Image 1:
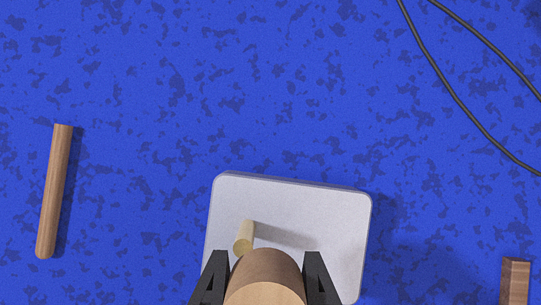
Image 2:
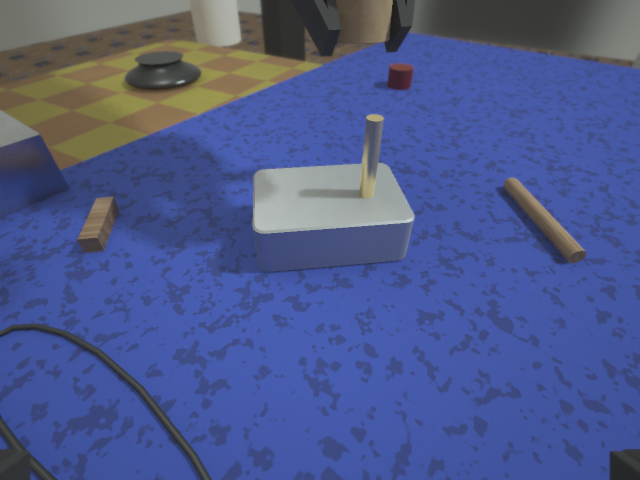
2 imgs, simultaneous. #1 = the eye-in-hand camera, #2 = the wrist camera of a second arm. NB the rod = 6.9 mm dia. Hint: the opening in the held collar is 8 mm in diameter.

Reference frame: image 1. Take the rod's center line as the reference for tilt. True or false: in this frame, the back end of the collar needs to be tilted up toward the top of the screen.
True

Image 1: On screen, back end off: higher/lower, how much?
Lower, 6°

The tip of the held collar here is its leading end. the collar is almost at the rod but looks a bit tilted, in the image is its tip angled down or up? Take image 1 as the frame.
its tip is angled up.

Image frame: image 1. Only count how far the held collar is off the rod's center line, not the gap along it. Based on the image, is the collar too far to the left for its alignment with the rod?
No

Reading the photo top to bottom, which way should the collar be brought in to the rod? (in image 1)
Toward the top

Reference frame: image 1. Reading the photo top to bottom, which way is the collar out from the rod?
Toward the bottom
